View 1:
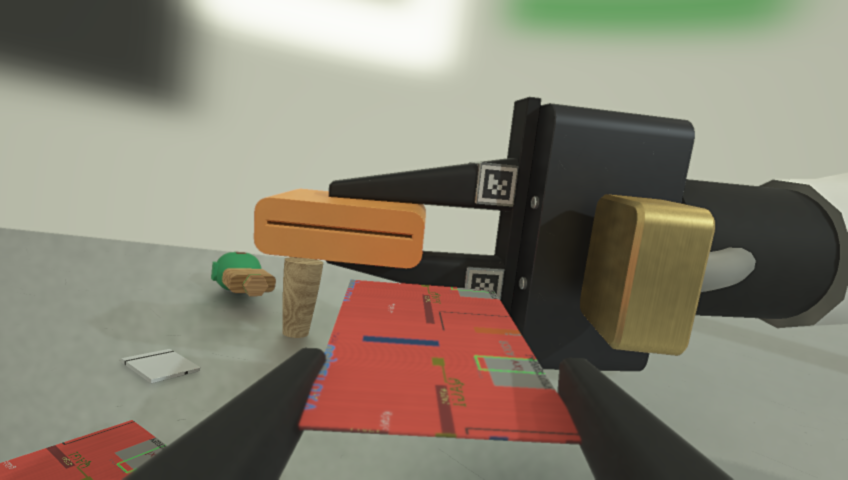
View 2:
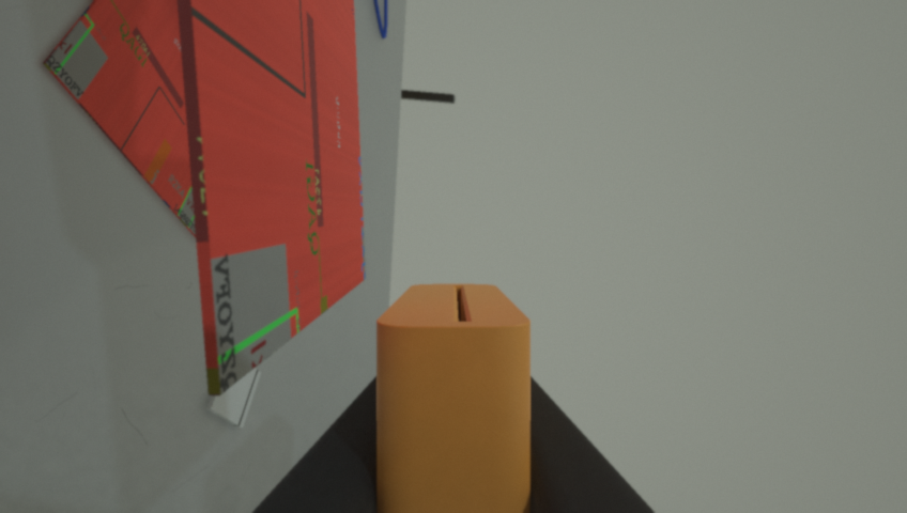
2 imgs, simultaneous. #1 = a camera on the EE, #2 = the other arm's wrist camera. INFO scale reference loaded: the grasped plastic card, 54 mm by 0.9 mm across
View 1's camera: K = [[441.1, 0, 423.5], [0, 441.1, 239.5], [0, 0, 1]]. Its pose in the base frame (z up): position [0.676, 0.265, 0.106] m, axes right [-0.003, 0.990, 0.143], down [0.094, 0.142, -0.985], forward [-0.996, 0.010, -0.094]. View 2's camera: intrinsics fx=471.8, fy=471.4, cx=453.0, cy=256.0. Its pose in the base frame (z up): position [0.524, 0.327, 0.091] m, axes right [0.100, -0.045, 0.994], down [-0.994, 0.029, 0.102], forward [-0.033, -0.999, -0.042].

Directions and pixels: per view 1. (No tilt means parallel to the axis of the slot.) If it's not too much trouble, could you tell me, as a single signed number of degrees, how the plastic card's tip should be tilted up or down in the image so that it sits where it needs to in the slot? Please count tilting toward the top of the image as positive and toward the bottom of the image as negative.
-1.7°
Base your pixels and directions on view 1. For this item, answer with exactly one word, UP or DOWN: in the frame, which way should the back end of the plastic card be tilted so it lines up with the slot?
UP
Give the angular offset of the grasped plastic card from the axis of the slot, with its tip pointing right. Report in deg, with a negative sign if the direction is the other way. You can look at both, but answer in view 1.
-4.0
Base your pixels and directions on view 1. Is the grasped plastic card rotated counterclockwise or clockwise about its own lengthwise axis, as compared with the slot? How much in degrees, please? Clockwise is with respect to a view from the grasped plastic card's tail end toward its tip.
0.1° clockwise
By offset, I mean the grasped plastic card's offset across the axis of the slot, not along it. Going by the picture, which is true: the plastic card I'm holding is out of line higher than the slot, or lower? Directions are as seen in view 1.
lower
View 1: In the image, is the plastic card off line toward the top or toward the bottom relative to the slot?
Toward the bottom
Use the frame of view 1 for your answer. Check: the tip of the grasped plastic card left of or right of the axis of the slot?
Right
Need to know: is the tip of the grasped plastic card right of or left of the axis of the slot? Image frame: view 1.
Right
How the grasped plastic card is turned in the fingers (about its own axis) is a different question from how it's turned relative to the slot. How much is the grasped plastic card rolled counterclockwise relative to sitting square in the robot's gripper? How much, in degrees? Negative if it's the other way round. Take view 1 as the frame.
-4.8
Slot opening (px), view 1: (339, 229)
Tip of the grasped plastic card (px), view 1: (422, 286)
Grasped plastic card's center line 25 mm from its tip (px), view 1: (426, 311)
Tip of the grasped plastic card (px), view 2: (322, 312)
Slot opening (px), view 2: (460, 298)
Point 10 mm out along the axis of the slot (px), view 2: (460, 247)
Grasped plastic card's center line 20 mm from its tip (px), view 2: (314, 150)
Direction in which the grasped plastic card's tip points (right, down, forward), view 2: [0.02, 0.99, 0.10]
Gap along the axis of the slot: 2.1 mm
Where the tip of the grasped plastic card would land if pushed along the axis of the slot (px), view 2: (322, 328)
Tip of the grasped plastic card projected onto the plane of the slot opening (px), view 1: (423, 284)
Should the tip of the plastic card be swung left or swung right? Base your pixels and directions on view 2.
It should be swung left.
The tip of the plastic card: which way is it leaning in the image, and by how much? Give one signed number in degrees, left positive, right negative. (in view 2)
-1.7°
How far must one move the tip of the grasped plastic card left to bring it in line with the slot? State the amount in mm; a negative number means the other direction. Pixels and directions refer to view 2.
-21.0
